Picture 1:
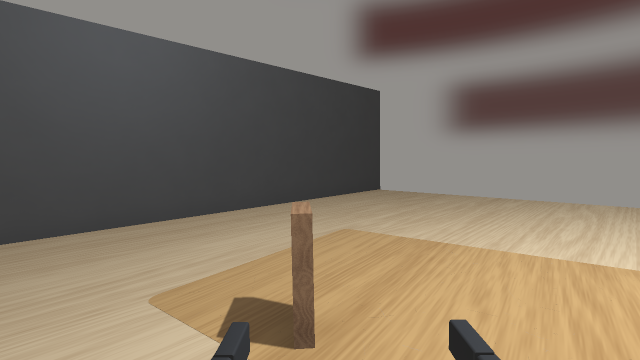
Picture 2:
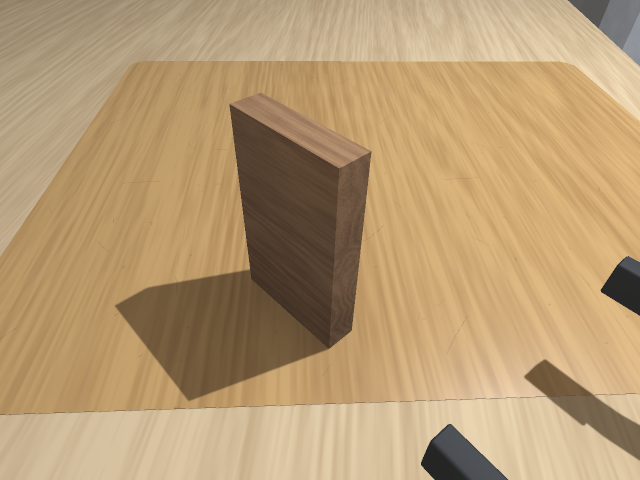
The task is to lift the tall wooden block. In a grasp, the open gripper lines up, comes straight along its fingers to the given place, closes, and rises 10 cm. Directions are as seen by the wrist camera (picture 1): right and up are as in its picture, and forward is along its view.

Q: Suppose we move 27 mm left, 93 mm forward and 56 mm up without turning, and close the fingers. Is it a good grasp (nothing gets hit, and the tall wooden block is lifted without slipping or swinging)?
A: Yes.

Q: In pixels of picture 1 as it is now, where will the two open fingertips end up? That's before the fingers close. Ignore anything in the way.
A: (241, 201) and (361, 199)

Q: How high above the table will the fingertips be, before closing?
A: 95 mm

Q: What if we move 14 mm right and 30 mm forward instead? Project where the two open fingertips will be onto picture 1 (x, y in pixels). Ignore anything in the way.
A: (287, 309) and (451, 308)

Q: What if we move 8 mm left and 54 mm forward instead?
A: (257, 293) and (400, 291)

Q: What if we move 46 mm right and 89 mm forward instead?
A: (339, 276) and (462, 275)

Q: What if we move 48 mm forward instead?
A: (267, 297) and (415, 295)

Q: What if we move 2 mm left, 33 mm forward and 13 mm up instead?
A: (259, 283) and (420, 281)

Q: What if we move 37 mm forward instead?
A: (264, 304) and (421, 302)
